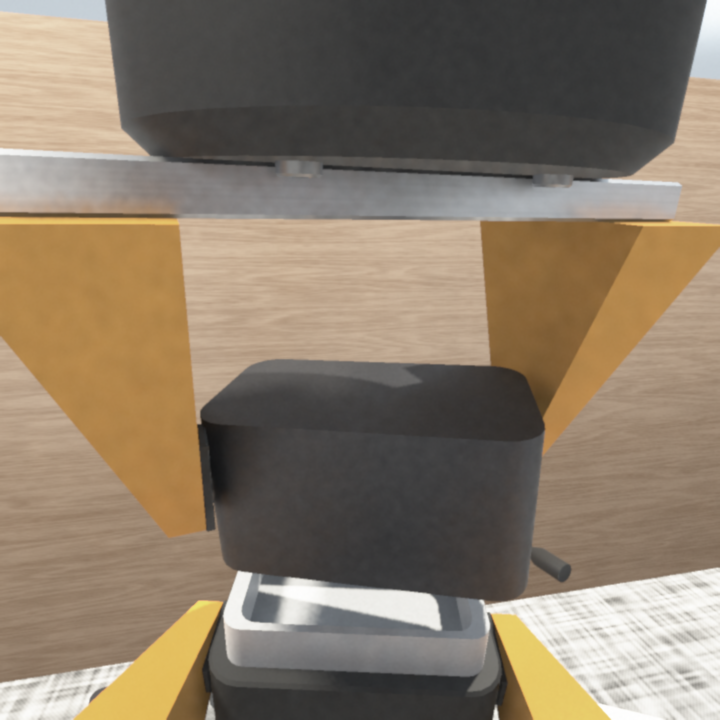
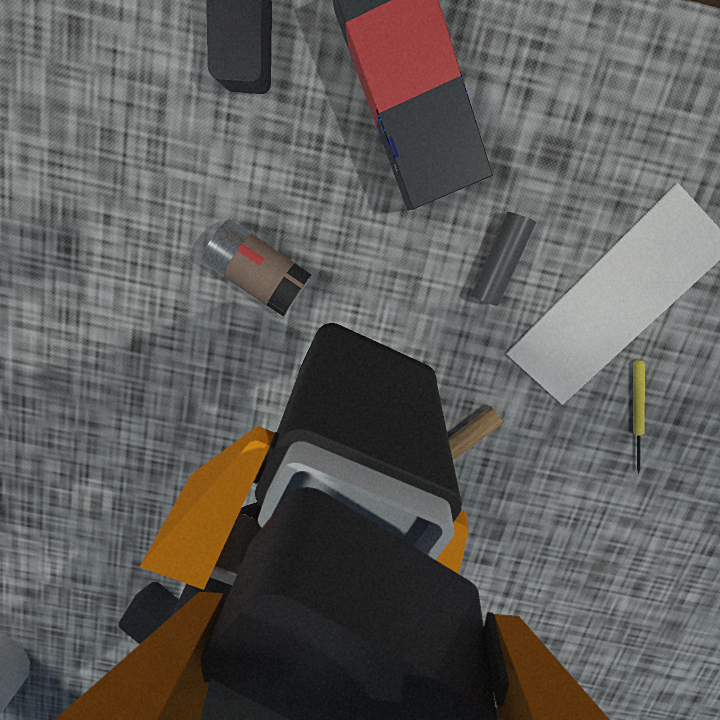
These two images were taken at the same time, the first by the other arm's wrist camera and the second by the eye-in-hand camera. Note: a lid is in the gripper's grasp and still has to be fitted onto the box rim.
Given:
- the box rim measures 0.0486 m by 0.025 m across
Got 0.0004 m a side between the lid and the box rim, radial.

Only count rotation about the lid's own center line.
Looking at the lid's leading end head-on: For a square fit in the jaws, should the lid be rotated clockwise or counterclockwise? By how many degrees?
32° clockwise
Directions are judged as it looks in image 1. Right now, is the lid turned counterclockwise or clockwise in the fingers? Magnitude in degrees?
32° clockwise
